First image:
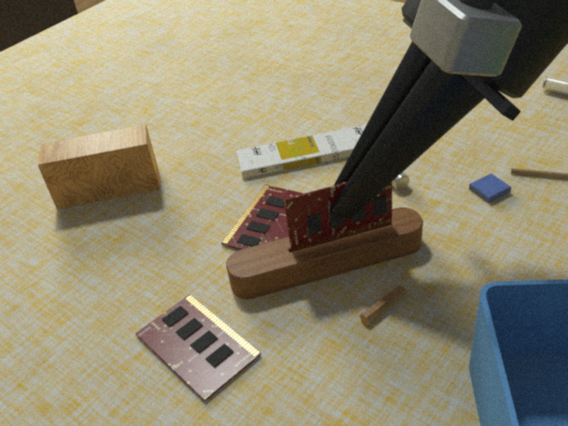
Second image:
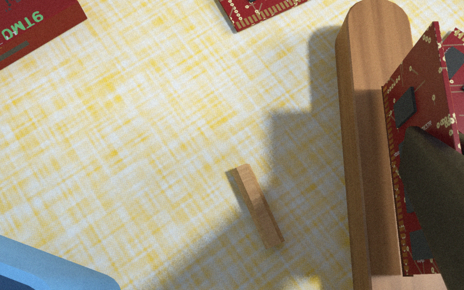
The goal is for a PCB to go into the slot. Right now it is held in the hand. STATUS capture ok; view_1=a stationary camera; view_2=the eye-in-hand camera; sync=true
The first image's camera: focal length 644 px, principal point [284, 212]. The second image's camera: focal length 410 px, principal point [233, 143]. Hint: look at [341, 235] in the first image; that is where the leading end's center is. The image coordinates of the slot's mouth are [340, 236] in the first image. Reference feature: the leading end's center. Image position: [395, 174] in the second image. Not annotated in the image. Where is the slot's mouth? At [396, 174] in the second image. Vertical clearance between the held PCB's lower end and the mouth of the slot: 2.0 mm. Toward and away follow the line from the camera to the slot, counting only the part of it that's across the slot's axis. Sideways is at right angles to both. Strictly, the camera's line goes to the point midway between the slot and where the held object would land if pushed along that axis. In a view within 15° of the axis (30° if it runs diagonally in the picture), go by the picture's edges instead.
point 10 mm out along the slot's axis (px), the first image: [340, 224]
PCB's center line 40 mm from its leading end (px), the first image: [338, 185]
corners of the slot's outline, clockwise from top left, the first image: [287, 249], [390, 221], [392, 224], [289, 252]
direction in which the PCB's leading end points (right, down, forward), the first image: [0.10, 0.74, 0.66]
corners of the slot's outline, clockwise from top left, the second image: [381, 86], [390, 86], [413, 276], [402, 276]
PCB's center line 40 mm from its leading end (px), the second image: [454, 134]
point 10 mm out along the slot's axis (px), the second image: [408, 167]
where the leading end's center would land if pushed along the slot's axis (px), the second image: [392, 175]
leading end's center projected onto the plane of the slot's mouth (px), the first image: [341, 237]
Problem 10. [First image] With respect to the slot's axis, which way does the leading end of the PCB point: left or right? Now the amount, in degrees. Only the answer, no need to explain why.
right, 1 degree
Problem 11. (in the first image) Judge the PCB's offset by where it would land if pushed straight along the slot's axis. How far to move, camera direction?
1 mm away from the camera.
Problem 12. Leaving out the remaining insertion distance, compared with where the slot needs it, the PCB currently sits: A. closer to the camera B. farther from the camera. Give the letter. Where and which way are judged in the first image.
A
